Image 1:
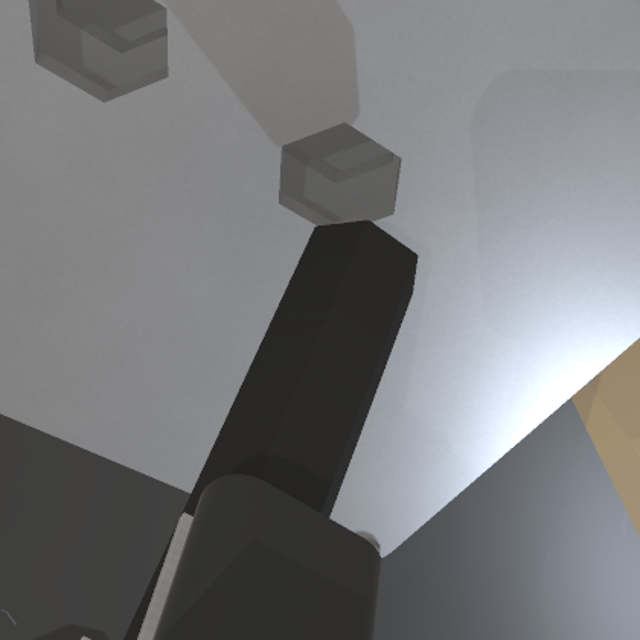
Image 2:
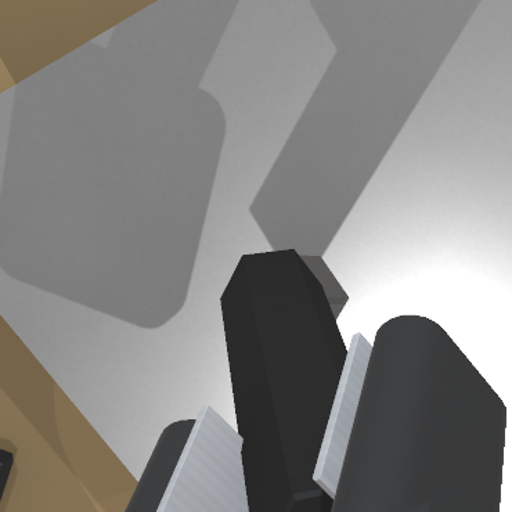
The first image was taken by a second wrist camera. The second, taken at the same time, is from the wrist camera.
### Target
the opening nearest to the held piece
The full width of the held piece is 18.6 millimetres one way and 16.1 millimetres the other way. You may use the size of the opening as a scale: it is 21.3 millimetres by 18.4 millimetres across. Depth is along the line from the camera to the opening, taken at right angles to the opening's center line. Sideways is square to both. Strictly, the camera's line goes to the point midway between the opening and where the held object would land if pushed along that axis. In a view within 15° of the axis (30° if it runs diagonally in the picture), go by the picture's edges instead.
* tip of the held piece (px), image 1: (366, 258)
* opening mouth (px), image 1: (339, 181)
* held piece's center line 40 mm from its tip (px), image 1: (275, 476)
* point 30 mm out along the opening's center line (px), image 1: (334, 303)
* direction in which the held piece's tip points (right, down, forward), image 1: [0.24, -0.77, 0.59]
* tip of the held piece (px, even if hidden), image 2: (271, 290)
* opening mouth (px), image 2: (296, 297)
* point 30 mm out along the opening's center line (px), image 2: (255, 373)
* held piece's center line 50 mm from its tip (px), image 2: (304, 416)
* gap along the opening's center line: 12.0 mm
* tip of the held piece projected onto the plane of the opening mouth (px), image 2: (287, 264)
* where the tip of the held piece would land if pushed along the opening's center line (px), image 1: (366, 212)
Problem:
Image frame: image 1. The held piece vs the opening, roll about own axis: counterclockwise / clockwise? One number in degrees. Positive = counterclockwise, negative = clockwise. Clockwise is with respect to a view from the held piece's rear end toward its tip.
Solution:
0.6
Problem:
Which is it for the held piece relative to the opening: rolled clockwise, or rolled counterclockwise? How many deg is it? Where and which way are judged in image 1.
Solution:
counterclockwise, 0.6 deg
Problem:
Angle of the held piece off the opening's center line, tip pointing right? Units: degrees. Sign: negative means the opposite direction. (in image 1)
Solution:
16.9
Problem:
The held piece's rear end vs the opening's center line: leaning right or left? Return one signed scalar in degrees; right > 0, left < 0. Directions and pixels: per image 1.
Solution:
-16.9
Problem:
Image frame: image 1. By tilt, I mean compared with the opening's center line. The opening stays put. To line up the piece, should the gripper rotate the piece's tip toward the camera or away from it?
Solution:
Rotate the tip 12.1° away from the camera.
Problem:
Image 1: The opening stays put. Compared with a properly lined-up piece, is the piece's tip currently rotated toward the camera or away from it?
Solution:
The tip is rotated 12.1° toward the camera.
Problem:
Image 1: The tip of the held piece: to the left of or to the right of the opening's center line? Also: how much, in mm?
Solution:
right, 4.4 mm
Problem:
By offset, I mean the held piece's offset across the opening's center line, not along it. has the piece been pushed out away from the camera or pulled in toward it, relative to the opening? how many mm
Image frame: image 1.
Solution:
pushed out away from the camera, 5.9 mm
